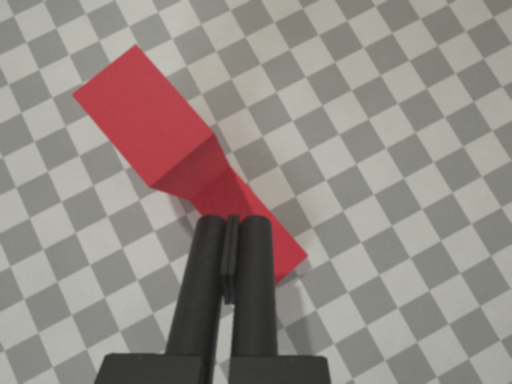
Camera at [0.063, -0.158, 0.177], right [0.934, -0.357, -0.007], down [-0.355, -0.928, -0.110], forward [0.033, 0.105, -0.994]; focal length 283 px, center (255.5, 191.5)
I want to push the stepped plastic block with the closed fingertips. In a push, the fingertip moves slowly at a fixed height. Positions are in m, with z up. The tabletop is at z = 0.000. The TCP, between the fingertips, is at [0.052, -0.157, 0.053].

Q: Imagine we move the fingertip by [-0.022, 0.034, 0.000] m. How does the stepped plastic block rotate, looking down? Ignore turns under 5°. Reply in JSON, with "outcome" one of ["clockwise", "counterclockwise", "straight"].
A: {"outcome": "clockwise"}

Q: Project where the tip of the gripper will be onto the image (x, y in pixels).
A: [162, 176]

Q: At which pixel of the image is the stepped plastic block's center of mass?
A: [189, 161]

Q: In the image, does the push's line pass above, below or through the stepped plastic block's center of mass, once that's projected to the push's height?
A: Below it

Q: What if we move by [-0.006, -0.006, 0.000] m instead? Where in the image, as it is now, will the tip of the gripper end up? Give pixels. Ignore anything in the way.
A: [226, 249]

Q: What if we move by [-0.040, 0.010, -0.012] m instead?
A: [148, 240]

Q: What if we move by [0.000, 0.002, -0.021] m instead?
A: [236, 225]

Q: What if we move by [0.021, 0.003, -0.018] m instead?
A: [275, 208]
